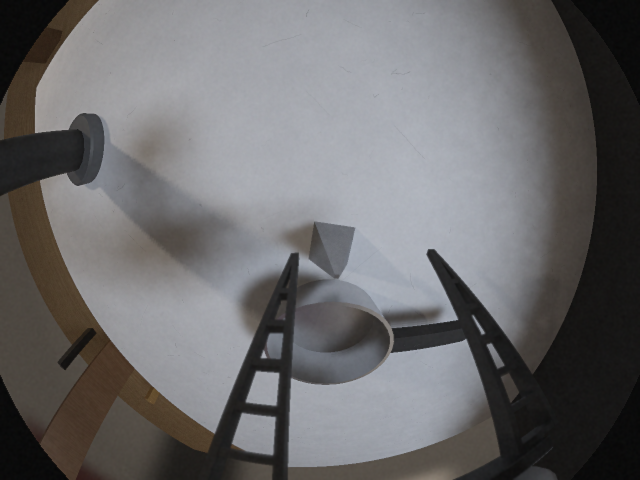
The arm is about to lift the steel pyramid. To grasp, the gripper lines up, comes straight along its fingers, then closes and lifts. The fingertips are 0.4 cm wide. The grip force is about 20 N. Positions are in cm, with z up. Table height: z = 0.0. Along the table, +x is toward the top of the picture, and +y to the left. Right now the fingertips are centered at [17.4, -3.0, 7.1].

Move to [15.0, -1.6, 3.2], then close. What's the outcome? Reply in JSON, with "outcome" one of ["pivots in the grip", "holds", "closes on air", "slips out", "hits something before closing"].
{"outcome": "holds"}
